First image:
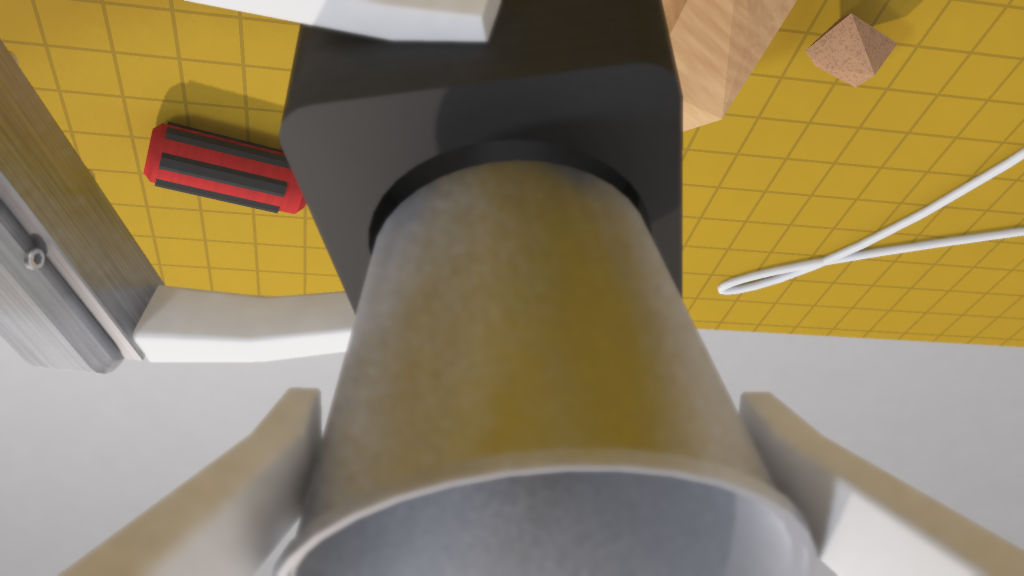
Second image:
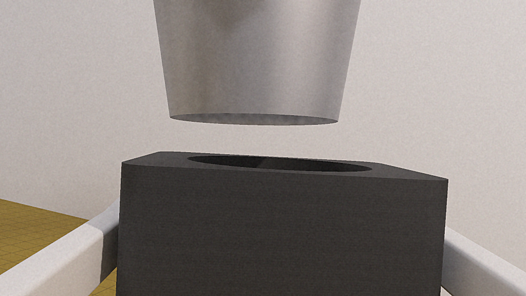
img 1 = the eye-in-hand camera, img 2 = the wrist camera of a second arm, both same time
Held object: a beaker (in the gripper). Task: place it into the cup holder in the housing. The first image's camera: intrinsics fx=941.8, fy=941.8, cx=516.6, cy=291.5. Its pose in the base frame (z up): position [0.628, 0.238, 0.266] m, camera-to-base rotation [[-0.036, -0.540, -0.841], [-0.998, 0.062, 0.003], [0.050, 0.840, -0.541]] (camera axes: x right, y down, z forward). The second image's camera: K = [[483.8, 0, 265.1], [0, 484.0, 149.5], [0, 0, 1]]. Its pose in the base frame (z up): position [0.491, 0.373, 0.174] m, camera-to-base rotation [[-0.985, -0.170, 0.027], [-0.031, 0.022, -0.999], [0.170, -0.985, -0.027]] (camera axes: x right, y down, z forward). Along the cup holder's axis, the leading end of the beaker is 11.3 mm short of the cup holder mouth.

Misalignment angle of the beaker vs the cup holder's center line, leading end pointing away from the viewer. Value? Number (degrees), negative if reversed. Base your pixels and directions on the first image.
2
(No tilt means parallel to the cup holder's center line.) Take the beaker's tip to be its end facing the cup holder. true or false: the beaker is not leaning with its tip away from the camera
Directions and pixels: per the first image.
false
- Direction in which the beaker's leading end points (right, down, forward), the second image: [-0.02, 1.00, -0.01]
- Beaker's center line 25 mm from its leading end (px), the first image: (523, 390)
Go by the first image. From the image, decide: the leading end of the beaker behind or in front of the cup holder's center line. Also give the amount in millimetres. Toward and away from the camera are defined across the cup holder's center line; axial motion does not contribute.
In front, 8 mm
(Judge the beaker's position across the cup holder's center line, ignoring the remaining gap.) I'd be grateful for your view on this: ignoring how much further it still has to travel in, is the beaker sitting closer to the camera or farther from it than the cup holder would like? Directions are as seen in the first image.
closer
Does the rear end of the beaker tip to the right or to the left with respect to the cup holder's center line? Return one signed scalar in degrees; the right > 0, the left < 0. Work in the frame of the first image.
3
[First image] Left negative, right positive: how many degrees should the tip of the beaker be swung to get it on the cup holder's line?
3°
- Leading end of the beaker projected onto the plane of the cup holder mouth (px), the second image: (252, 160)
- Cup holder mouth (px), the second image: (279, 162)
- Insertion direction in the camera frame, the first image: [-0.03, -0.77, 0.63]
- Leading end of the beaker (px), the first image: (512, 266)
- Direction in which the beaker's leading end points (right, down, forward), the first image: [-0.07, -0.75, 0.66]
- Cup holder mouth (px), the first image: (510, 246)
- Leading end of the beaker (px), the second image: (254, 120)
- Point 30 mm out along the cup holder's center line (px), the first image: (515, 386)
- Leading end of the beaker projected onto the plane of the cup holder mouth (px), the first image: (510, 217)
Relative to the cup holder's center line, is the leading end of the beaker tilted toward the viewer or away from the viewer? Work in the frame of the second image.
Toward
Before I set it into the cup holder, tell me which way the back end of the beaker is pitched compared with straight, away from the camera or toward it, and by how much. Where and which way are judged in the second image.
Away from the camera by 3°
